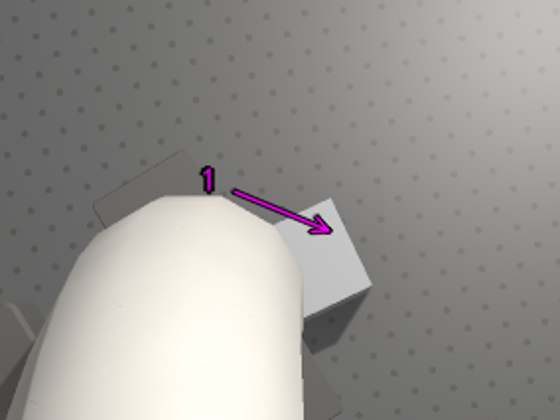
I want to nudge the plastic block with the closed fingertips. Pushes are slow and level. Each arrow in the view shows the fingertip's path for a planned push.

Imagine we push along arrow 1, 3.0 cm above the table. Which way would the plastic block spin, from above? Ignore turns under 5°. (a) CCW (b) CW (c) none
b
